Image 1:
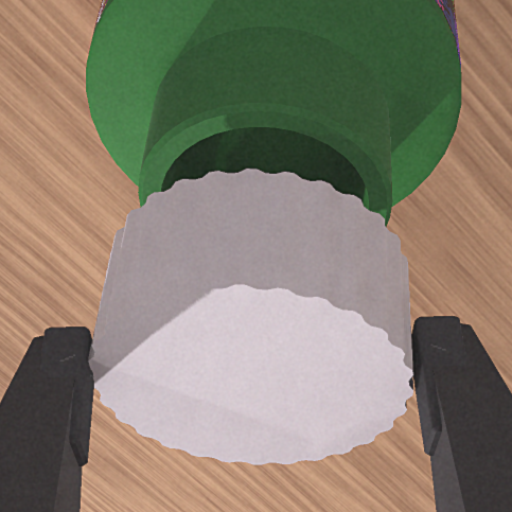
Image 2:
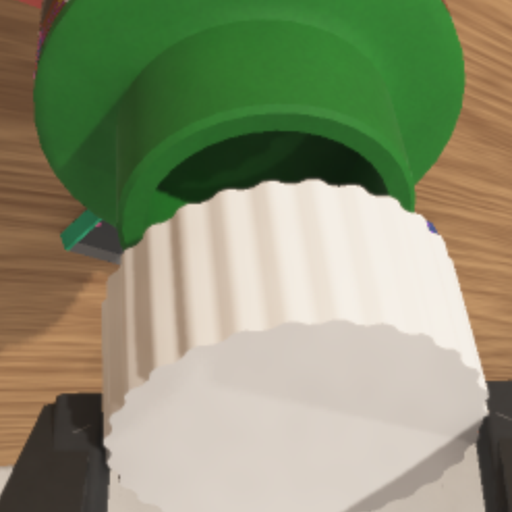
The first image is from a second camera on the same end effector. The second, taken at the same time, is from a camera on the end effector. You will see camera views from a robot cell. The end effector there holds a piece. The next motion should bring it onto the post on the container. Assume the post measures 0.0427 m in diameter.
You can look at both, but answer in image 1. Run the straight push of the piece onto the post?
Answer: Yes. It's lined up and straight, so guide it straight on.
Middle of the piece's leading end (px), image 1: (258, 279)
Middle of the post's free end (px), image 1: (264, 208)
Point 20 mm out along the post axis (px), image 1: (256, 302)
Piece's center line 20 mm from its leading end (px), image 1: (250, 385)
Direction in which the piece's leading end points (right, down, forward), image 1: [0.06, -0.82, 0.57]
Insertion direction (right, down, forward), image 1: [0.06, -0.82, 0.57]
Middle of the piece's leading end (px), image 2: (280, 308)
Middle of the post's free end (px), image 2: (268, 223)
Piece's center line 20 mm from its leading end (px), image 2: (298, 437)
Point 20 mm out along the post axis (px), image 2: (284, 336)
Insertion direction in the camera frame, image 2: [-0.12, -0.84, 0.52]
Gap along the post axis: 15.4 mm
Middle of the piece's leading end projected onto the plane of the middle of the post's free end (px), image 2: (268, 223)
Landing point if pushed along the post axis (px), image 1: (264, 209)
